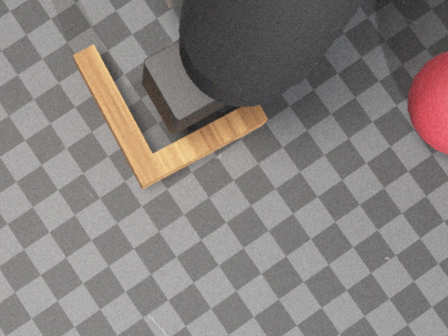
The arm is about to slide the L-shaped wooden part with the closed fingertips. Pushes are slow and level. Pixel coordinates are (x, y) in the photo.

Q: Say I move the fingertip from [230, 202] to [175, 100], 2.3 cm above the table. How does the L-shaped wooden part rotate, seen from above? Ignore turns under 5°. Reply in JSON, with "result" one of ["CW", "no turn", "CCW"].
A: {"result": "CCW"}
